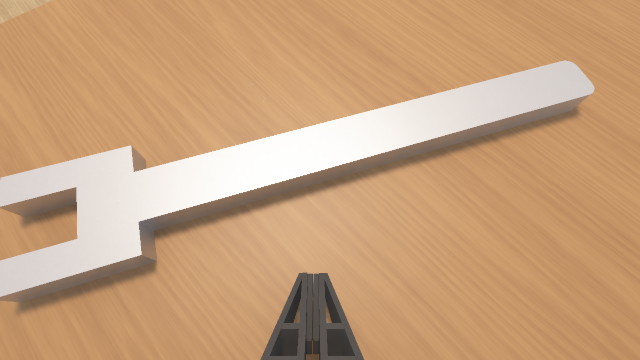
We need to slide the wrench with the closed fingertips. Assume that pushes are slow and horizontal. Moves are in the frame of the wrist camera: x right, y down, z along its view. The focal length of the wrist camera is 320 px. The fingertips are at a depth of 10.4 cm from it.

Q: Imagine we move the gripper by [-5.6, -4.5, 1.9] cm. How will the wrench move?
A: It slides, and turns clockwise by about 15° (seen from above).
